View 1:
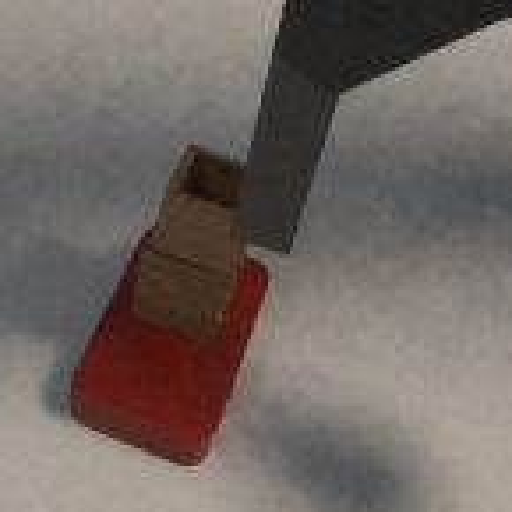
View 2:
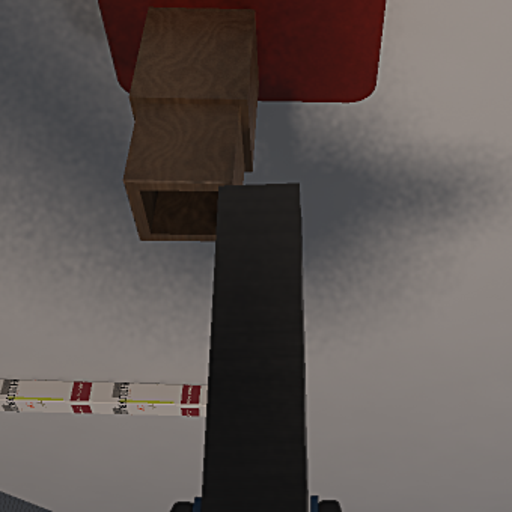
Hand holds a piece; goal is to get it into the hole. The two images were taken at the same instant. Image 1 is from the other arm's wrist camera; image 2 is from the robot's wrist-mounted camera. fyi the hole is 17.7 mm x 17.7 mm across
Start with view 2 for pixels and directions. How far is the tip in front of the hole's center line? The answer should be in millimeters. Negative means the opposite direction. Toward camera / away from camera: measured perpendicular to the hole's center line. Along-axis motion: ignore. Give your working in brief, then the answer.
View 2: tip at (262, 206), hole at (183, 213)
View 1: tip at (265, 224), hole at (215, 181)
Let g be the gap along the axis, d the offset away from view 2's camera, and s the offset to the right in view 2
s ≈ 16.7 mm
In view 2 it looks -3.4 mm out along the axis: 0.82 g + 0.57 d - 0.03 s = -3.4
In view 1 it looks 15.6 mm across the axis (right is positive): -0.97 d - 0.24 s = 15.6
Solving: g = 10.5 mm, d = -20.2 mm
So: 20.2
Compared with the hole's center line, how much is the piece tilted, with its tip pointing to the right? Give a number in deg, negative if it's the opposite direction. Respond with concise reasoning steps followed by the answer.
Tip at (262, 206)
50 mm back along its center line: (258, 457)
If it were straight, that would be at (247, 453)
The difference has a component of 12.1 px to the right
At about 6.03 px/mm, that's 12.1 / 6.03 = 2.0 mm
Its tail end leans asin(2.0 / 50) = 2° that way, so its tip points to the left
So: -2
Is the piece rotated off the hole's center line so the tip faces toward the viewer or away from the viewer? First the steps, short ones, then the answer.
Tip at (262, 206)
50 mm back along its center line: (258, 457)
If it were straight, that would be at (247, 453)
The difference has a component of 4.0 px away from the viewer
At about 2.06 px/mm, that's 4.0 / 2.06 = 1.9 mm
Its tail end leans asin(1.9 / 50) = 2° that way, so its tip points toward the viewer
So: toward
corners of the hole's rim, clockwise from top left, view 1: (196, 151), (253, 171), (236, 212), (177, 190)
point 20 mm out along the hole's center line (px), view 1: (229, 131)
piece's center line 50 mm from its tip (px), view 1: (305, 82)
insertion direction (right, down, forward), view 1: [-0.11, 0.67, 0.74]
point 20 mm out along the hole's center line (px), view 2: (173, 289)
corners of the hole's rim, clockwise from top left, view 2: (139, 190), (219, 191), (224, 235), (150, 234)
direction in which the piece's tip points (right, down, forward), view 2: [-0.04, -0.80, 0.60]
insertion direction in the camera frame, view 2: [-0.01, -0.77, 0.64]
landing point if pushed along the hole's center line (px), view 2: (264, 167)
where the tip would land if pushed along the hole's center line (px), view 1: (256, 249)
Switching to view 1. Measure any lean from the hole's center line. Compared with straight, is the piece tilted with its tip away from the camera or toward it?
It's tilted with its tip away from the camera.
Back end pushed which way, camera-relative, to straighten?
Away from the camera.
